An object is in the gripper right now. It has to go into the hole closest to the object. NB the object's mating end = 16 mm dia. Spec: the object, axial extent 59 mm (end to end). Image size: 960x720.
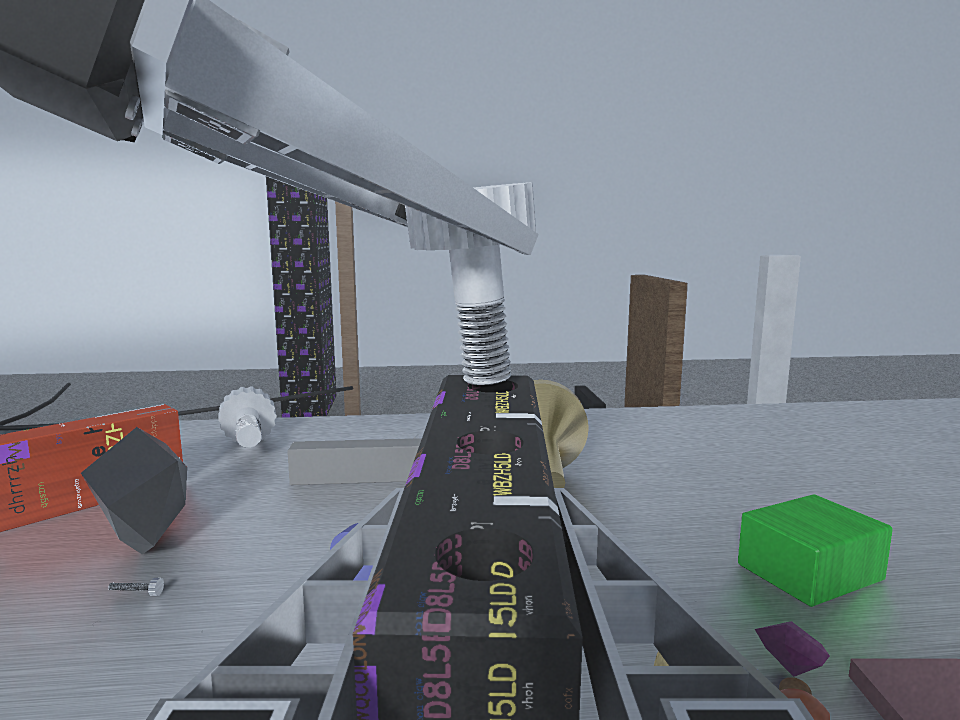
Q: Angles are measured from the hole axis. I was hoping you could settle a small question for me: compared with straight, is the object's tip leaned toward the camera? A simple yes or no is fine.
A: No
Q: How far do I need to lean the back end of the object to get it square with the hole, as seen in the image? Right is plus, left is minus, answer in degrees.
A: 6°
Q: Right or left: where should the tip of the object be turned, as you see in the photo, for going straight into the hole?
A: left
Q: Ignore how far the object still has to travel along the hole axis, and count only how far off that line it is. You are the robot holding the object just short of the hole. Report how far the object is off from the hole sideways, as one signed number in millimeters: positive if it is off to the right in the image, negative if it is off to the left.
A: -1.7 mm
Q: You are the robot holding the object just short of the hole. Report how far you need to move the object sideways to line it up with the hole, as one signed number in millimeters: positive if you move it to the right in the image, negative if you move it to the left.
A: +1.7 mm
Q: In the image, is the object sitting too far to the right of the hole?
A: No
